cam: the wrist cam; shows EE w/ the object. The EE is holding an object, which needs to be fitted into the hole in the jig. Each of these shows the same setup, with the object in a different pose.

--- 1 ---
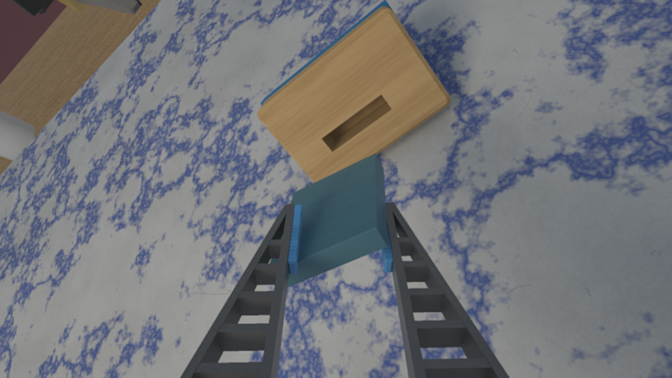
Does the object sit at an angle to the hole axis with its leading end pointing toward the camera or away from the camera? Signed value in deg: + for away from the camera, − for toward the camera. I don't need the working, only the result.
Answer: -1
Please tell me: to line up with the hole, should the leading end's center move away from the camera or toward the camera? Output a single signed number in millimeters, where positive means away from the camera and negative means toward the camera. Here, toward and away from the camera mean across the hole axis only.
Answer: -2.9
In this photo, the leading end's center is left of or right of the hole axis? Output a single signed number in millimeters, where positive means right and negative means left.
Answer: -6.2
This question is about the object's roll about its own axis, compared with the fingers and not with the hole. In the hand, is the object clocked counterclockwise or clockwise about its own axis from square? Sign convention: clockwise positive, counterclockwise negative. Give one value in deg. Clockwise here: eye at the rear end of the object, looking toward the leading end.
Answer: -28
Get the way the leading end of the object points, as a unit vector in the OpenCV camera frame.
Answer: [0.07, -0.46, 0.89]
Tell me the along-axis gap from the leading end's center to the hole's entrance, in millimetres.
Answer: 58.1

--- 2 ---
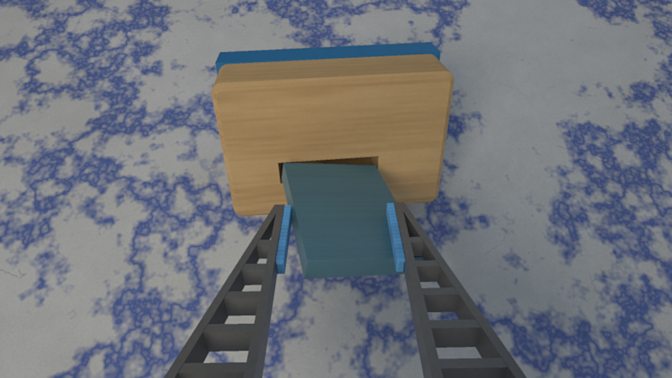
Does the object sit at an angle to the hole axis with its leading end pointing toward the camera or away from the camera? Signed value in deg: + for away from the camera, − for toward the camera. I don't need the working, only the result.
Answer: -2
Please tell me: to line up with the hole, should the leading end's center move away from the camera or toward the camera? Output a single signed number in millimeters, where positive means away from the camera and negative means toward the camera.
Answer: 0.7
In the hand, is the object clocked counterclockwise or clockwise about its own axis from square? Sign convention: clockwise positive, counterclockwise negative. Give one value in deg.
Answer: 11
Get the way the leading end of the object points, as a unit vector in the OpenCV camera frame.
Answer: [-0.22, -0.57, 0.79]
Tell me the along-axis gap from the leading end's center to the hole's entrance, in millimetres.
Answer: 2.3

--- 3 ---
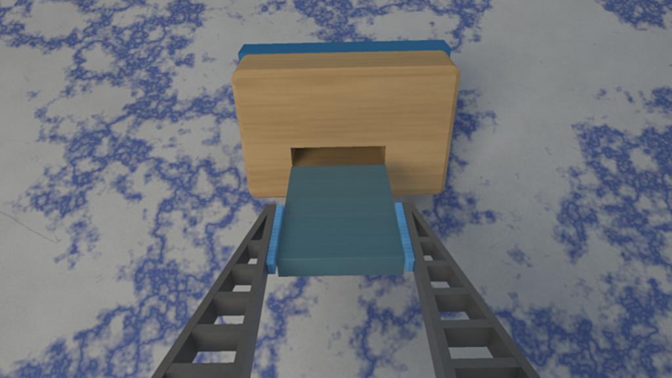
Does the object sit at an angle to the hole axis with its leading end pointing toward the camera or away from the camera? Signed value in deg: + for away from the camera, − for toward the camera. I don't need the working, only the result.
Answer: 0
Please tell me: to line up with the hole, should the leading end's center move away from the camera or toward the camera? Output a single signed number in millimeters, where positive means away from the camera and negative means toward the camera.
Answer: 0.0
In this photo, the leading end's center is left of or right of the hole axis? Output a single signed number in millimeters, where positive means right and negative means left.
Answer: 0.0
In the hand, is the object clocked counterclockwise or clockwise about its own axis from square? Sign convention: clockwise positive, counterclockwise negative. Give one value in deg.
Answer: 0
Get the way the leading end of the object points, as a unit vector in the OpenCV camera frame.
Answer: [-0.01, -0.55, 0.84]
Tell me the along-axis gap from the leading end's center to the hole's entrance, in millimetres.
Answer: 11.7

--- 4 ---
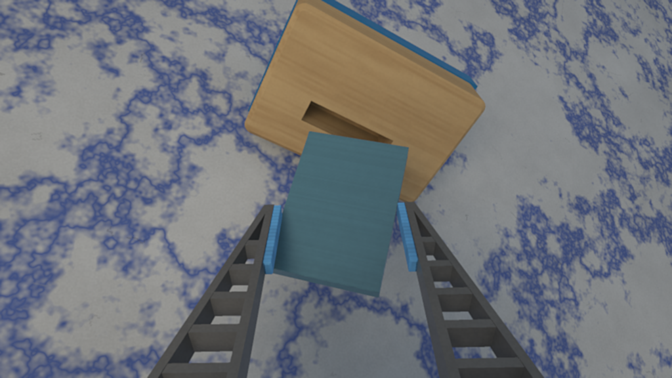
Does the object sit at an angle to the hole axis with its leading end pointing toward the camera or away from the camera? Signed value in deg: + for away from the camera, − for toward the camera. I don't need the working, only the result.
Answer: -30
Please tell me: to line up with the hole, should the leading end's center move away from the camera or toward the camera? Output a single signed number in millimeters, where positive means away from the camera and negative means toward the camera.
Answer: 5.5
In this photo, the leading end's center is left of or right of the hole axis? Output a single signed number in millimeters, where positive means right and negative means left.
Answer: 3.3
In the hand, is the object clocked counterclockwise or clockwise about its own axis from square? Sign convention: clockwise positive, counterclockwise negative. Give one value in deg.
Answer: -4
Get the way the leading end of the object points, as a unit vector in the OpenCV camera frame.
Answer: [0.24, -0.88, 0.42]
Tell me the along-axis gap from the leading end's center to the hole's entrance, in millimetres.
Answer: 22.3

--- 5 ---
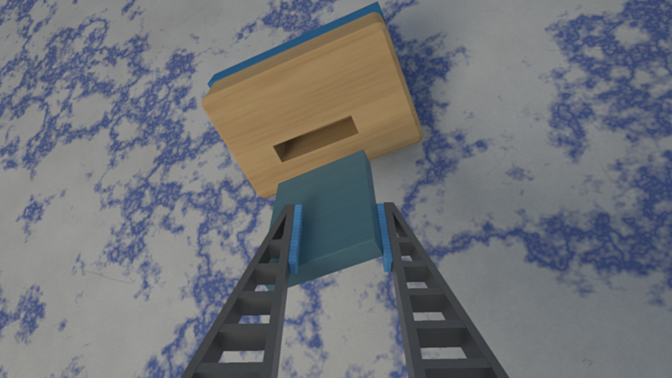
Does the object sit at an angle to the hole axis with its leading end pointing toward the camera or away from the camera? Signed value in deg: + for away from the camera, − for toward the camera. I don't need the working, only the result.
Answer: 0
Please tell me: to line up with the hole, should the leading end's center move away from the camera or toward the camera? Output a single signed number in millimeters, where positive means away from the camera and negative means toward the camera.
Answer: 2.2
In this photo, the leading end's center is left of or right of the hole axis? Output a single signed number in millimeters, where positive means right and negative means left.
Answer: 3.9
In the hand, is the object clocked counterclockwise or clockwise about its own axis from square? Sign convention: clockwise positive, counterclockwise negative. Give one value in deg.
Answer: -23
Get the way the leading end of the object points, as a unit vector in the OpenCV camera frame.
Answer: [-0.01, -0.55, 0.84]
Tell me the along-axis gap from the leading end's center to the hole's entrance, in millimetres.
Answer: 30.1
